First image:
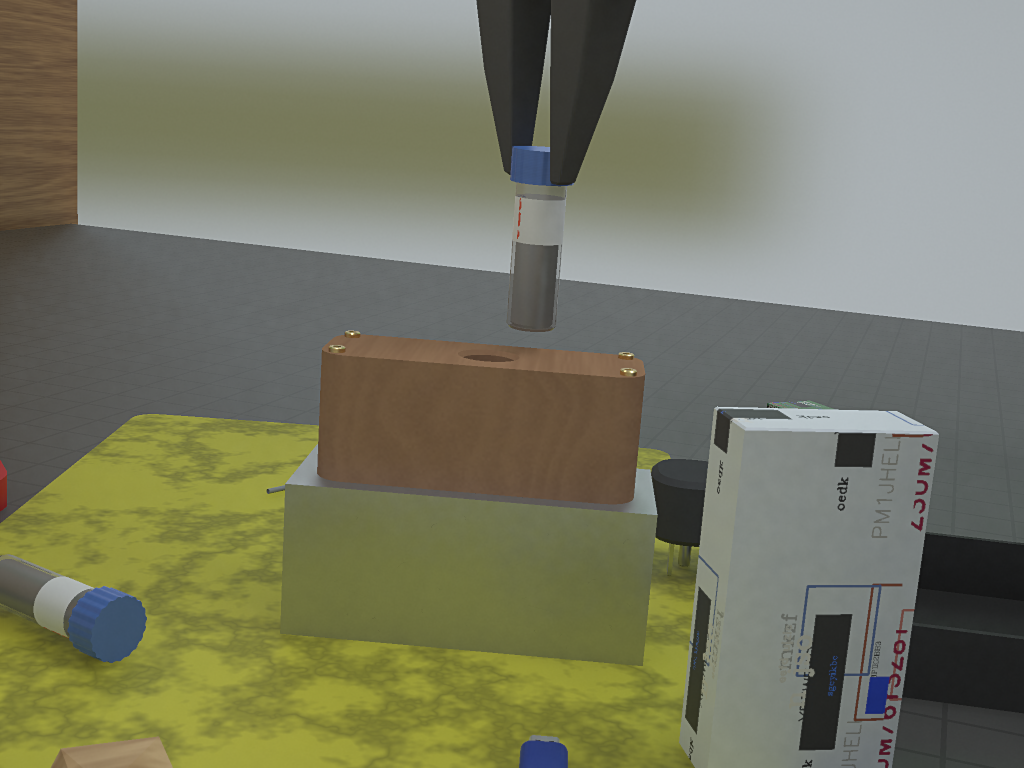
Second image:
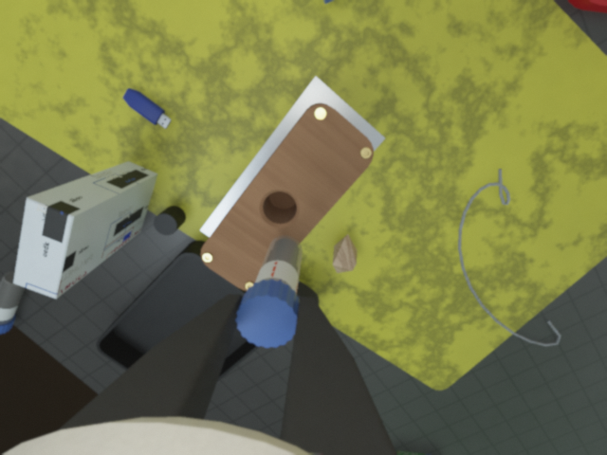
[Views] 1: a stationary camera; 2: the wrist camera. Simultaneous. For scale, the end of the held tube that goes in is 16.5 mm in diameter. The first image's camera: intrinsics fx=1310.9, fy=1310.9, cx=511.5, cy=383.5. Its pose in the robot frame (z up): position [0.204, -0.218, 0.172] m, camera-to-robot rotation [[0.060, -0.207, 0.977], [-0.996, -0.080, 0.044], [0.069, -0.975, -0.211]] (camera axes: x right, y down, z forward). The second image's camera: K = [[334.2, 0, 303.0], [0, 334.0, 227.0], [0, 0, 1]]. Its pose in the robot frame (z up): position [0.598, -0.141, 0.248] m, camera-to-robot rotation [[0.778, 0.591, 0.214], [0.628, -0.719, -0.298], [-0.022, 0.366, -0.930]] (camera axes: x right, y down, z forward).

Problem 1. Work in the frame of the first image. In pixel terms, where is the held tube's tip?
[530, 327]
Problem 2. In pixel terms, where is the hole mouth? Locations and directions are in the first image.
[488, 355]
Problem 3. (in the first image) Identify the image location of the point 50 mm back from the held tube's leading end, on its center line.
[542, 175]
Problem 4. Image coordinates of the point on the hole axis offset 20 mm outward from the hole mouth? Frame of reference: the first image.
[492, 294]
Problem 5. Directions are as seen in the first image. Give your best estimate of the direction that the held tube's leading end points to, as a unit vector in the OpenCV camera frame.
[-0.07, 0.97, 0.25]
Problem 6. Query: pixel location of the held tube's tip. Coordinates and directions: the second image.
[285, 250]
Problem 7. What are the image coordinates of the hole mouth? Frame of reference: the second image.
[279, 208]
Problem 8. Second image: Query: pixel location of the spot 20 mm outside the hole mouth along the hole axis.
[275, 223]
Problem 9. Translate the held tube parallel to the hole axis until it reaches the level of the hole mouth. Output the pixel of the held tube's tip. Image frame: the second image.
[286, 243]
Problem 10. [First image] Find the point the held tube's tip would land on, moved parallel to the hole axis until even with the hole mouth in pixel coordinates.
[529, 350]
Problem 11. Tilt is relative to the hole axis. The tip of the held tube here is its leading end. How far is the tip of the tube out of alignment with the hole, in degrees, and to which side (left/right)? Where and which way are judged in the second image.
2.3 degrees, right
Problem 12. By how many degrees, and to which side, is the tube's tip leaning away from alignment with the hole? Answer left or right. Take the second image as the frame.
2.3 degrees, right
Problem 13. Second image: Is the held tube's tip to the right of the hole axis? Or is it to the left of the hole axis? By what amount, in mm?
right, 7.3 mm
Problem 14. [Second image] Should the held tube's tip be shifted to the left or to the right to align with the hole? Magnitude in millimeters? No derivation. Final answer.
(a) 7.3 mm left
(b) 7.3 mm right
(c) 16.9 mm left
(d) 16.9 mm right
a
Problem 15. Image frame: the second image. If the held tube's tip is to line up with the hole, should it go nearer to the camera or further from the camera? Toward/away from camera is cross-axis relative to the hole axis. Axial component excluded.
nearer
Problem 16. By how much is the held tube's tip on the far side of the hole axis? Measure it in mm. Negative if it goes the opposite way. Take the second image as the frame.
17.6
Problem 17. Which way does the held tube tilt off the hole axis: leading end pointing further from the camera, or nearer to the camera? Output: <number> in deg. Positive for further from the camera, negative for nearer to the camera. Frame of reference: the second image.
0.9
